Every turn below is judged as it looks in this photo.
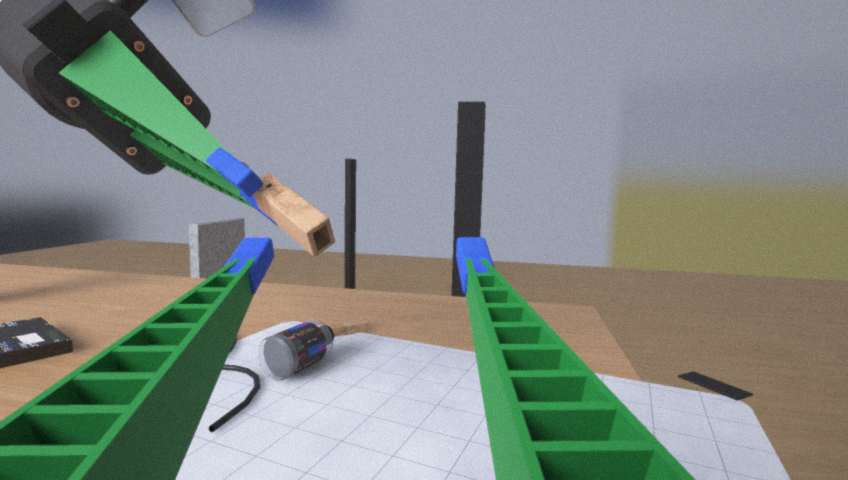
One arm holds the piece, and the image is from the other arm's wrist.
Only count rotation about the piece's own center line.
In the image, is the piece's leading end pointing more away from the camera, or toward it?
toward
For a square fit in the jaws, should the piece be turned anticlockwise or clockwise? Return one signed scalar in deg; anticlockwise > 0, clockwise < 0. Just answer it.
17
